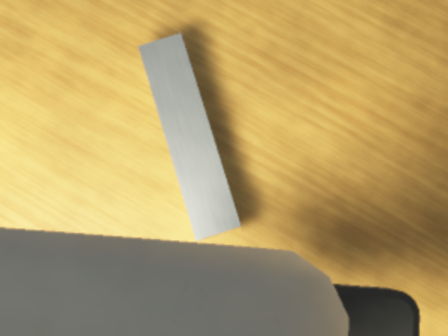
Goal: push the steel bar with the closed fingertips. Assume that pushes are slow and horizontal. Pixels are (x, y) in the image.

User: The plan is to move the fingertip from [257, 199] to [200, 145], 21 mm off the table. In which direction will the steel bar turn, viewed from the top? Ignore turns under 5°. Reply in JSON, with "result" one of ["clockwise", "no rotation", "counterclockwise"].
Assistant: {"result": "clockwise"}
